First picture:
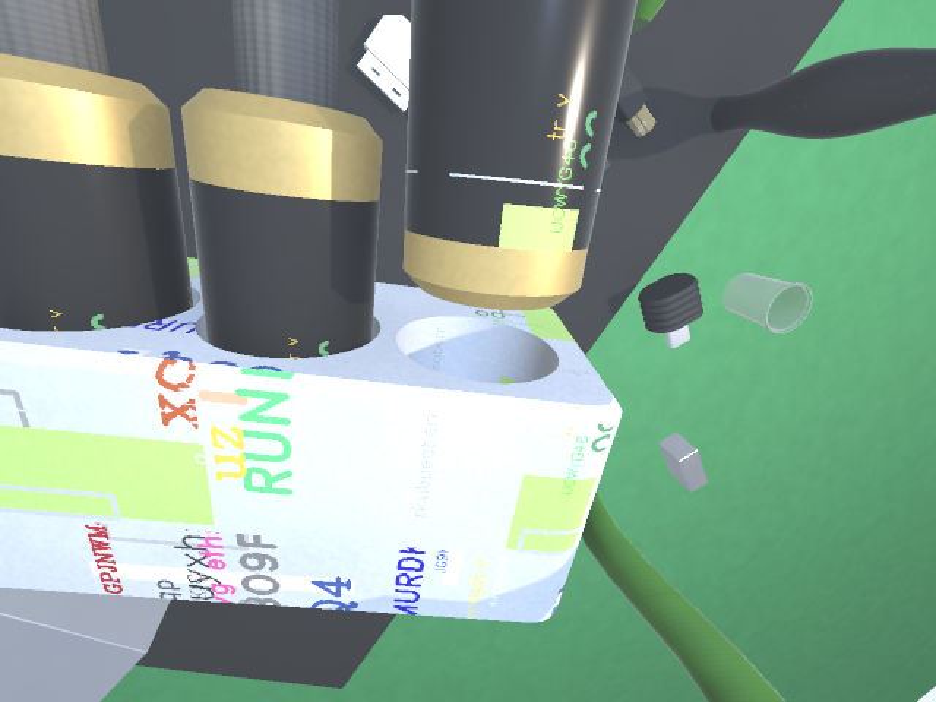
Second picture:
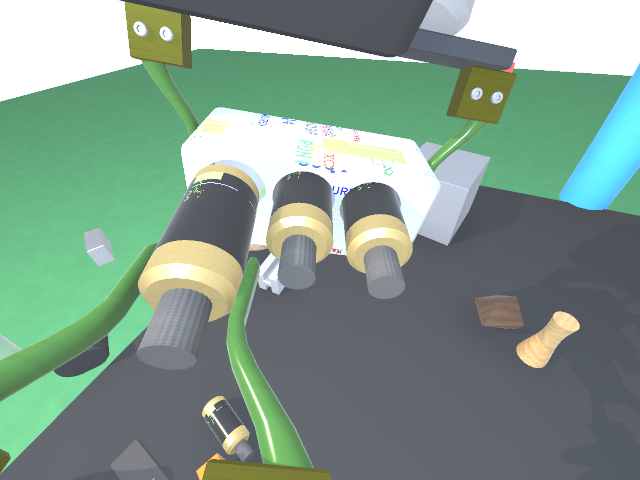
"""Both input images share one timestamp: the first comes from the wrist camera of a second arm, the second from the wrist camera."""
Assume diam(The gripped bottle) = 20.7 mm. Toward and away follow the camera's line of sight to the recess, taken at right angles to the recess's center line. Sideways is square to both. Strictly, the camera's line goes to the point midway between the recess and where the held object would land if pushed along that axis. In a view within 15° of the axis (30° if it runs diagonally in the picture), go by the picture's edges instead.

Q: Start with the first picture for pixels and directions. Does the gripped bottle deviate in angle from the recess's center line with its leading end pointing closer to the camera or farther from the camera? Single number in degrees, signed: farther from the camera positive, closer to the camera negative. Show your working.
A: If it were straight, the gripped bottle would be seen about 76° from end-on
It's seen about 77° from end-on
Its rear end leans 77 - 76 = 1° farther from the camera, so its leading end points closer to the camera
=> -1
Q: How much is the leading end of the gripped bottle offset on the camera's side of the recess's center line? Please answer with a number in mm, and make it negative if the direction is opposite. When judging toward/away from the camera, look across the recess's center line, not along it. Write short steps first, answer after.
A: The first picture: leading end at (489, 289), recess at (478, 344)
The second picture: leading end at (227, 190), recess at (234, 189)
Let g be the gap along the axis, d the offset away from the first picture's camera, and s the offset to the right in the first picture
s ≈ 0.3 mm
In the first picture it looks 6.7 mm out along the axis: 0.93 g + 0.37 d = 6.7
In the second picture it looks 1.0 mm out along the axis: 0.58 g + 0.79 d + 0.2 s = 1.0
Solving: g = 9.5 mm, d = -5.8 mm
=> 5.8
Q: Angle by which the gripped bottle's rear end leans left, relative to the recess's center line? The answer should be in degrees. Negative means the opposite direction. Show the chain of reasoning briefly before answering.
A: Leading end at (489, 289)
20 mm back along its center line: (511, 97)
If it were straight, that would be at (521, 98)
The difference has a component of 9.8 px left
At about 9.87 px/mm, that's 9.8 / 9.87 = 1.0 mm
Its rear end leans asin(1.0 / 20) = 3° that way, so its leading end points right
=> 3
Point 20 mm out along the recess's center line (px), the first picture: (502, 195)
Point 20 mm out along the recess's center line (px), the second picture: (218, 224)
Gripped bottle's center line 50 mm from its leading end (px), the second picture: (176, 334)
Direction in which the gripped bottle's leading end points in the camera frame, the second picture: [-0.03, -0.69, 0.72]
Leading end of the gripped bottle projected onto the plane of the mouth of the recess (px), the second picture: (234, 175)
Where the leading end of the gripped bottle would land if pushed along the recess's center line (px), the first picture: (477, 361)
